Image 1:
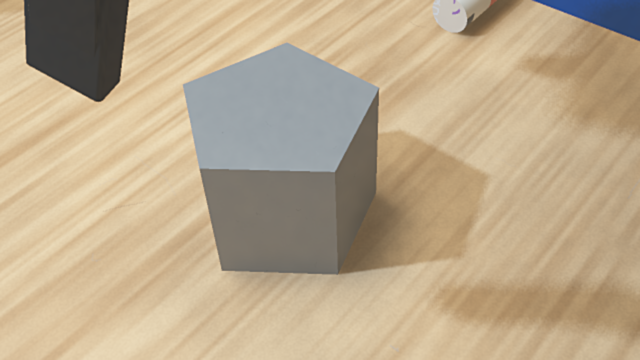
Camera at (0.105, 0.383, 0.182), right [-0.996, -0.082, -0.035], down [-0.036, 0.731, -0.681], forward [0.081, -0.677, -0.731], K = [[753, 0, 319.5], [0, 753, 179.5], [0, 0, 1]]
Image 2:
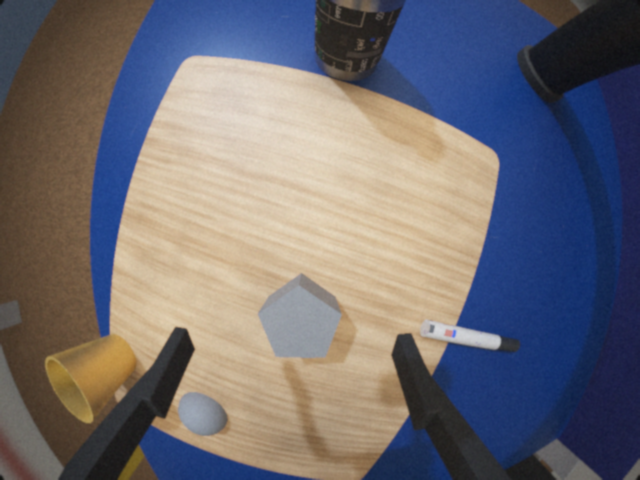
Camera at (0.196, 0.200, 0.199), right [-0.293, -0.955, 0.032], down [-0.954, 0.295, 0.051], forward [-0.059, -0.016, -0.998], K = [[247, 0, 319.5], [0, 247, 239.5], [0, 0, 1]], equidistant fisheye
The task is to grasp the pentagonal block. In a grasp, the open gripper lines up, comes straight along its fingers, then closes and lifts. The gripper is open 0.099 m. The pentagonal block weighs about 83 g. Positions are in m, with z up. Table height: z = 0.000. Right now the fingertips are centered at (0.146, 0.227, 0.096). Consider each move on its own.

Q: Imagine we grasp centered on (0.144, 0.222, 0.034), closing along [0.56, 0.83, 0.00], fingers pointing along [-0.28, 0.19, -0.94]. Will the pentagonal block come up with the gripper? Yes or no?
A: Yes

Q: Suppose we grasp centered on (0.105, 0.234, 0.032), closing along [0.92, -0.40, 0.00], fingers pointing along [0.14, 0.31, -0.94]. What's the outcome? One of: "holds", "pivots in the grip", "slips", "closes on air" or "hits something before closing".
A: hits something before closing

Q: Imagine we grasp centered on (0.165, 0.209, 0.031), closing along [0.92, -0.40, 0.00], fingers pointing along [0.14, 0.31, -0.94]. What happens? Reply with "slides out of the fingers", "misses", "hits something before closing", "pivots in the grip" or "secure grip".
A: hits something before closing

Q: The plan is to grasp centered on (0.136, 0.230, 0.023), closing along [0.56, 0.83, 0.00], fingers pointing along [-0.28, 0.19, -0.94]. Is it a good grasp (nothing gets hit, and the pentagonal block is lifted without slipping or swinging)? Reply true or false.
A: true

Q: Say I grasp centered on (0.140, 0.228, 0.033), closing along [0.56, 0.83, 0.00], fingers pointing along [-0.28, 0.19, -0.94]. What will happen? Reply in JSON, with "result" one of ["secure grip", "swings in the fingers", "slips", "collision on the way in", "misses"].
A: {"result": "secure grip"}

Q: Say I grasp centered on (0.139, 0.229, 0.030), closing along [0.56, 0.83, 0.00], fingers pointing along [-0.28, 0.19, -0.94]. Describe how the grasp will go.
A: It's held firmly, and lifts cleanly.

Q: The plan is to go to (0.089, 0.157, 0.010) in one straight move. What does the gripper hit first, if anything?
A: The pentagonal block

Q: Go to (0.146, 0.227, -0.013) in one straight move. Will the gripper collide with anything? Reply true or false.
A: true

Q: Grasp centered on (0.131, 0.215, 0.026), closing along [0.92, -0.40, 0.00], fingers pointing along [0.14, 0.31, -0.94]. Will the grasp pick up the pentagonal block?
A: Yes.

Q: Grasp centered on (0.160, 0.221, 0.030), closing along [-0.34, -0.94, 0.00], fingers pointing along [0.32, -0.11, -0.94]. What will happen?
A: It slips out as the fingers close.

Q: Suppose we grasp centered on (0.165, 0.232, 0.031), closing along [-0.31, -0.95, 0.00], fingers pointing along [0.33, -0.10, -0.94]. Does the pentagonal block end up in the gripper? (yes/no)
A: no

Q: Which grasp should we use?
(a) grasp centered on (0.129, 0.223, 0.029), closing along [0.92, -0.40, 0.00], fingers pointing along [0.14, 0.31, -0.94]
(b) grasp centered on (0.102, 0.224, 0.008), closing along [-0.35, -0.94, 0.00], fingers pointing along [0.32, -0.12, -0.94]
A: (a)
